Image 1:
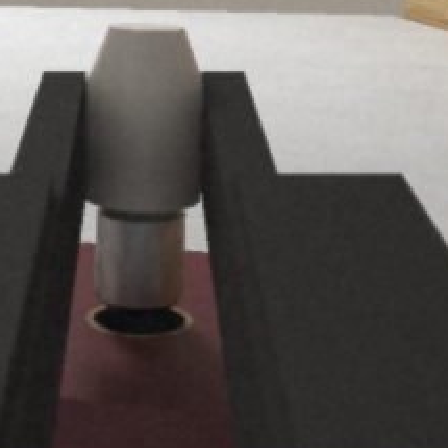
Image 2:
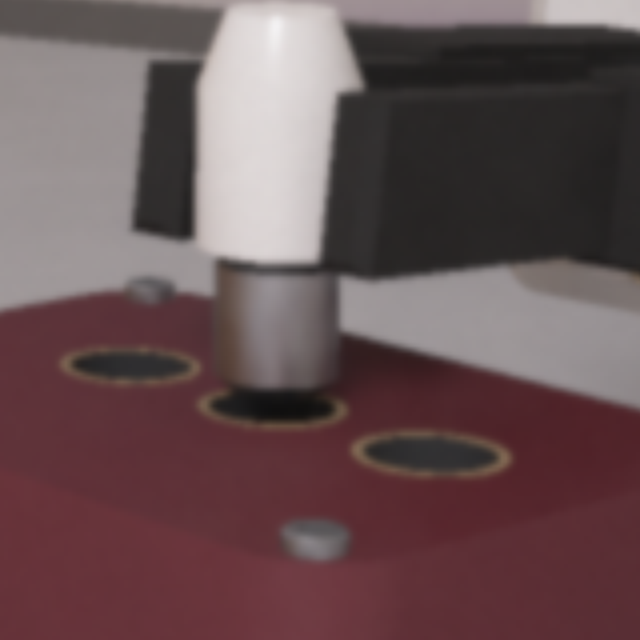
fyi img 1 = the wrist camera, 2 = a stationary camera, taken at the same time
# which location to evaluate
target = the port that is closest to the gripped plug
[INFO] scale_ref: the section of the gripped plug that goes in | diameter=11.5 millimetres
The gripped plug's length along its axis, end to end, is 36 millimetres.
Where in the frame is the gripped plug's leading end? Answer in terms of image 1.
(138, 306)
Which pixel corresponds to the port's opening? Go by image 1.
(139, 318)
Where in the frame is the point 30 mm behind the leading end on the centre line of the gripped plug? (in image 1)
(145, 73)
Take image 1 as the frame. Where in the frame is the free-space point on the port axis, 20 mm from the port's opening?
(144, 163)
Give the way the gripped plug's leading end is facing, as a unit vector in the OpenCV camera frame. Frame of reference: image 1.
[-0.03, 1.00, 0.02]
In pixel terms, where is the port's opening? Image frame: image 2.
(272, 407)
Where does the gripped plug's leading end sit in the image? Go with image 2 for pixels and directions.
(275, 390)
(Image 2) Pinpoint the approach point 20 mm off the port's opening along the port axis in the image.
(276, 198)
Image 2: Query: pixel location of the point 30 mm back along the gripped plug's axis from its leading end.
(280, 74)
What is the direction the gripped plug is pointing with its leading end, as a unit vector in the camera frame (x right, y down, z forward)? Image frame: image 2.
[0.01, 0.99, 0.14]
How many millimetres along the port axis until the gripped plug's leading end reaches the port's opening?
2 mm
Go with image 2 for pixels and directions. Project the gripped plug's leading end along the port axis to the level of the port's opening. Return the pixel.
(274, 407)
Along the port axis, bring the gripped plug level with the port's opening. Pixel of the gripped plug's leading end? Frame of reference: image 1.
(137, 319)
